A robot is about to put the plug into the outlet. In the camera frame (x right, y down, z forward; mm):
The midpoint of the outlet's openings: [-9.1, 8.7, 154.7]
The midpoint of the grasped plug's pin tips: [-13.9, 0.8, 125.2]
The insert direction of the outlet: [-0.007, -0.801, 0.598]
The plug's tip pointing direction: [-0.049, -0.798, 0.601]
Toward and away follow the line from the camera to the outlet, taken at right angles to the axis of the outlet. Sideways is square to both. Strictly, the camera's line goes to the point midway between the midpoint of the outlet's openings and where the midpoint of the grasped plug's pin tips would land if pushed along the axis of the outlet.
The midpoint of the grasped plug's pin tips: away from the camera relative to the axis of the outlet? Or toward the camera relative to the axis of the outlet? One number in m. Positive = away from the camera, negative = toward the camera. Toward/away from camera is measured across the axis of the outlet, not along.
-0.028
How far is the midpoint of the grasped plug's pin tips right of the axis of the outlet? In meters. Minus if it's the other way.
-0.008
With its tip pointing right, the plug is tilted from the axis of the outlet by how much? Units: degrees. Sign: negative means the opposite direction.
-2
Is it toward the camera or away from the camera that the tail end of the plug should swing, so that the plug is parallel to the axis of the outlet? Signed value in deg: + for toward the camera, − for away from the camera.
0
